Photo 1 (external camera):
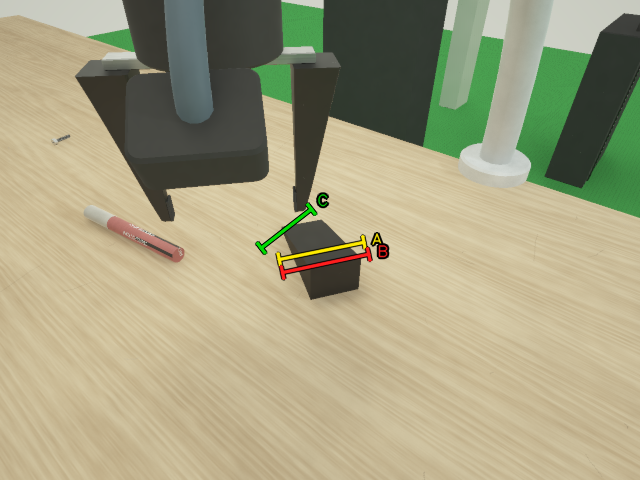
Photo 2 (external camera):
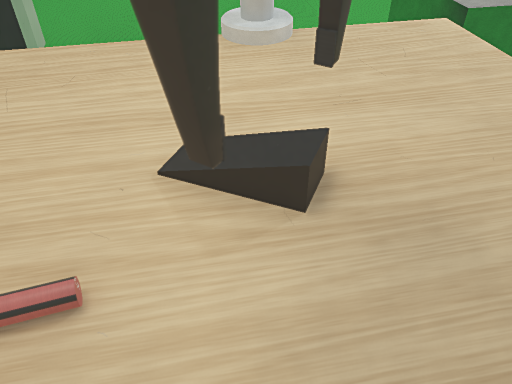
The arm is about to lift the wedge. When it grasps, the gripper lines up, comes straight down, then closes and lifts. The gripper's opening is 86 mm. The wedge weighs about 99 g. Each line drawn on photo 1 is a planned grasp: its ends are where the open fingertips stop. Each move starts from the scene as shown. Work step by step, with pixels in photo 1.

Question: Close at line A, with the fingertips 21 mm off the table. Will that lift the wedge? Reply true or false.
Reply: Open fingertips: (279, 259) and (363, 242)
Way in: clear.
The fingers overlap it by 6 mm from their tips.
Width at the pads: 46 mm
Once gripped, the pads press on it head-on.
Weight: about 99 g
Center of mass: (321, 256), 1 mm horizontally from the middle of where it's gripped
The pads can hold that.
Answer: true

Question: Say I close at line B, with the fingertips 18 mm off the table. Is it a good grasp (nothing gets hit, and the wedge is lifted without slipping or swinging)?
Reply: Open fingertips: (282, 272) and (368, 254)
Way in: clear.
The fingers overlap it by 15 mm from their tips.
Width at the pads: 46 mm
Once gripped, the pads press on it head-on.
Weight: about 99 g
Center of mass: (321, 256), 15 mm horizontally from the middle of where it's gripped
The pads can hold that.
Answer: Yes.
